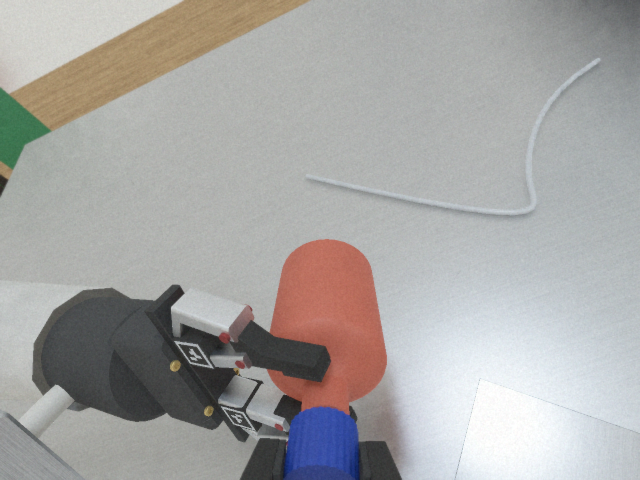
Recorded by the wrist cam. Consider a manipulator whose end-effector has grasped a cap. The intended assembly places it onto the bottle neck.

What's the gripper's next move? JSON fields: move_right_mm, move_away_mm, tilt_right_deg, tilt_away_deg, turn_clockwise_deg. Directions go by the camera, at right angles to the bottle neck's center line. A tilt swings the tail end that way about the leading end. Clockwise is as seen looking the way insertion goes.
{"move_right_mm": 0.4, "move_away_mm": 10.4, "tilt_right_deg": 2, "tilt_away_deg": 2, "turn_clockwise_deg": 0}

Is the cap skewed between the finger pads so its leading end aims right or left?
Right
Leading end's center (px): (324, 430)
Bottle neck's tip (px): (325, 420)
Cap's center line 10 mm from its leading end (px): (322, 458)
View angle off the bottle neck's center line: 55°
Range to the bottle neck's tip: 15.8 cm
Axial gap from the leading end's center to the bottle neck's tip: 10.8 mm
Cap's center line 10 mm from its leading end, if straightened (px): (323, 459)
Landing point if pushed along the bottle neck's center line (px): (324, 402)
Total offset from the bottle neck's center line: 10.4 mm
